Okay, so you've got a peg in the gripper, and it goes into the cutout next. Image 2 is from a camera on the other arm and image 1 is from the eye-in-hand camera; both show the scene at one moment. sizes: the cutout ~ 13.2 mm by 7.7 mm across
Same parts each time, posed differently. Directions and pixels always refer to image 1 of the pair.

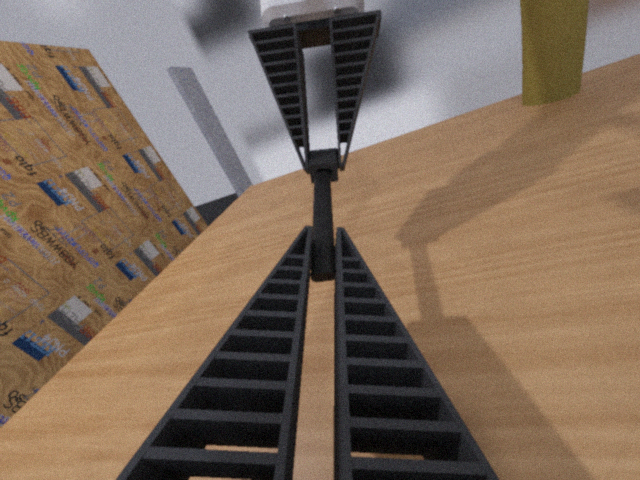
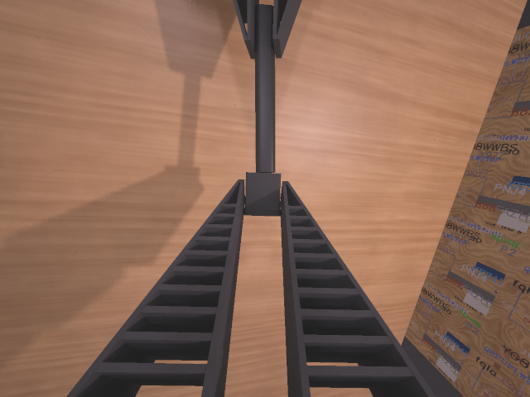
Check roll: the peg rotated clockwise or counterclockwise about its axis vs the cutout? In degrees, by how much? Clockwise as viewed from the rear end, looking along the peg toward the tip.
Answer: Counterclockwise, 5°
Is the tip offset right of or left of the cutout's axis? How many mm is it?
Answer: Left, 1.0 mm
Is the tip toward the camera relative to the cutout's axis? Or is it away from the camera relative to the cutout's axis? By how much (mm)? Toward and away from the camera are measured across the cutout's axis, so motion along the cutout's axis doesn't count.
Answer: Away, 1.4 mm
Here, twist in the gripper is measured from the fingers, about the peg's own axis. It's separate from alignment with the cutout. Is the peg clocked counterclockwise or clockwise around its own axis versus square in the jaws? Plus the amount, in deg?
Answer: Counterclockwise, 14°

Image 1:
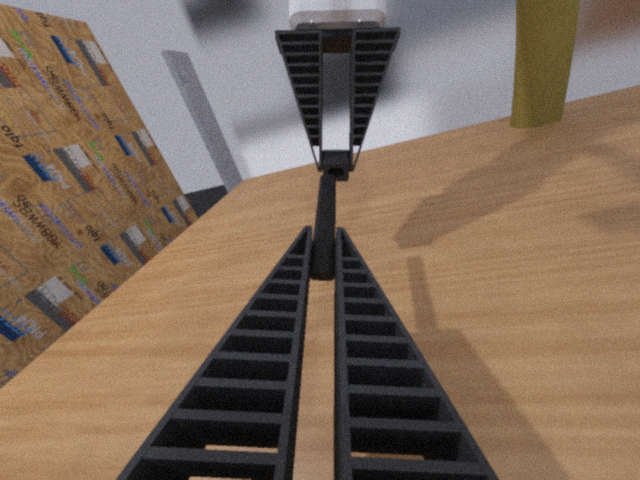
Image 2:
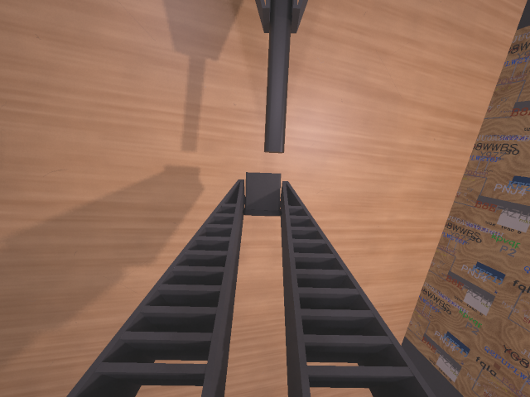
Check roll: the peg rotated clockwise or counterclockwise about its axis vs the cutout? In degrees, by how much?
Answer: Clockwise, 3°
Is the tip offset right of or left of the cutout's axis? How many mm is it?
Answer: Left, 5.7 mm
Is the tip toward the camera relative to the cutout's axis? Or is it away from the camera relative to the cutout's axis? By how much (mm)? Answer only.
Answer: Toward, 1.6 mm
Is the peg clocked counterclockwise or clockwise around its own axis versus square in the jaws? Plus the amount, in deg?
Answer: 0°

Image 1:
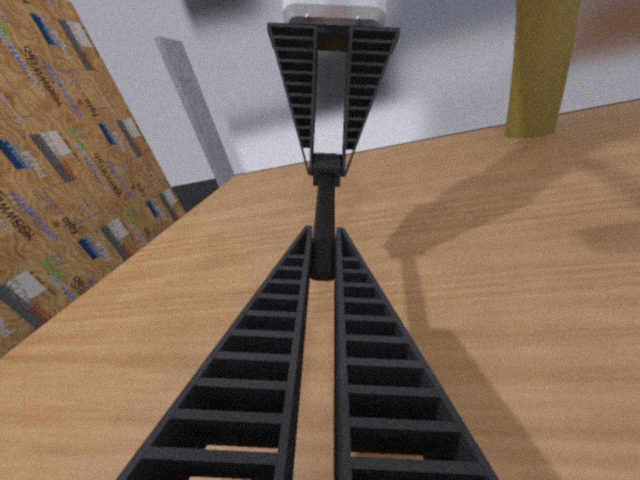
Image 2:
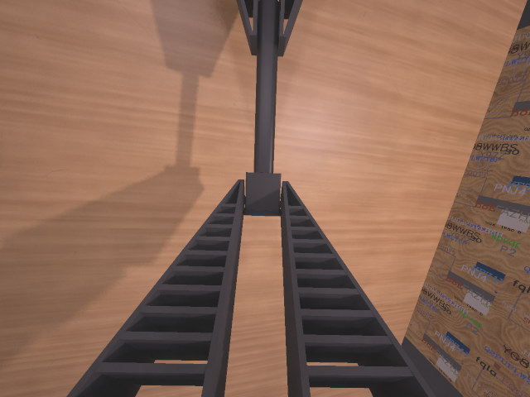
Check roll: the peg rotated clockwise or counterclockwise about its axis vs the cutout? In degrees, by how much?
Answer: 0°
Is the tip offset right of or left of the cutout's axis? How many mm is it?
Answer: 0.0 mm
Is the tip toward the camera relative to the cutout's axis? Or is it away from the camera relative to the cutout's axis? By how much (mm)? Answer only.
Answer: 0.0 mm
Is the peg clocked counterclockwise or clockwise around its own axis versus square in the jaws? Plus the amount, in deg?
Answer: 0°

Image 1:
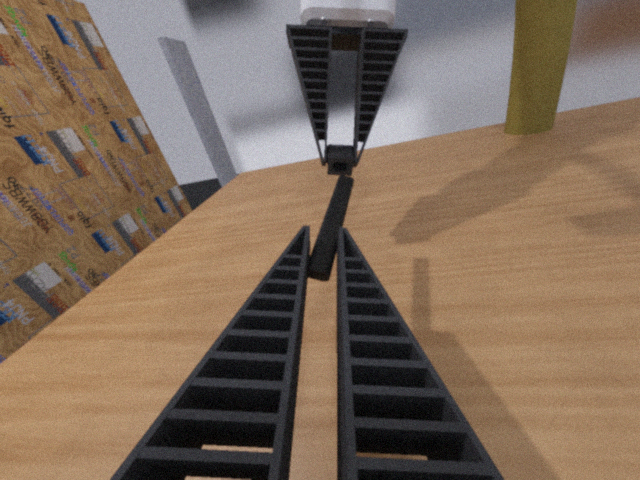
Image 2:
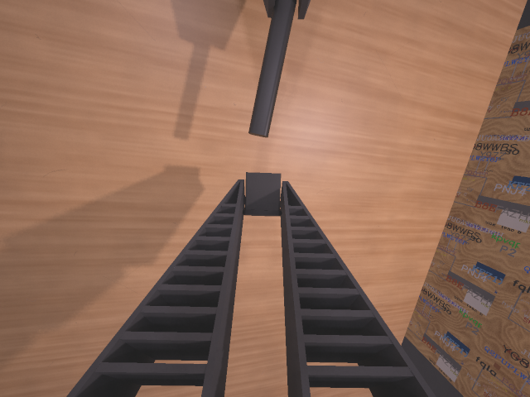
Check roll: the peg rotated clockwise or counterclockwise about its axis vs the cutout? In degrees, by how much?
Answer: Clockwise, 6°
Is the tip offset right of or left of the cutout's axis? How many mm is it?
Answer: Right, 3.8 mm
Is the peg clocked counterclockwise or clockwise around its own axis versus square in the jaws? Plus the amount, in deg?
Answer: Clockwise, 6°

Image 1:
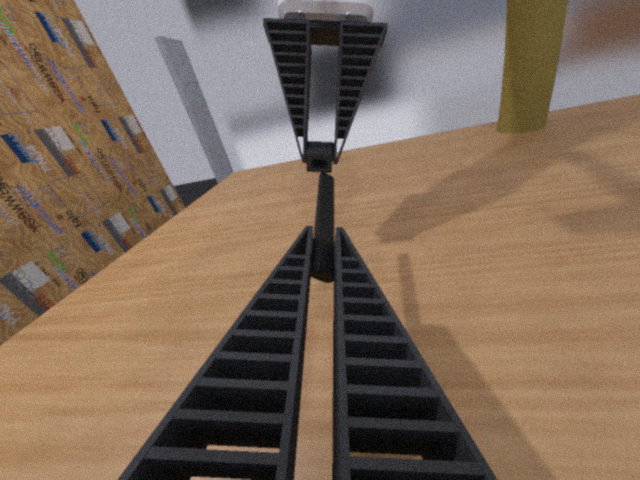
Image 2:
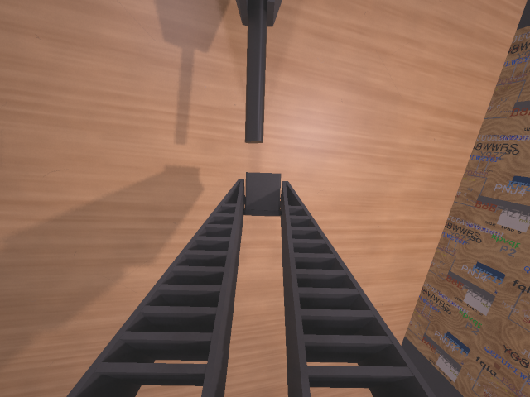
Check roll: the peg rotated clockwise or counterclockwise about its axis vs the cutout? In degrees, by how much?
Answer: Clockwise, 29°
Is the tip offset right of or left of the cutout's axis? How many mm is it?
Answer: Right, 6.3 mm
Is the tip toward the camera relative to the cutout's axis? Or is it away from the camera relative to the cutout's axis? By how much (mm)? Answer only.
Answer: Away, 1.9 mm
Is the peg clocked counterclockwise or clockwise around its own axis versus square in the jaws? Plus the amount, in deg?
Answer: Clockwise, 29°
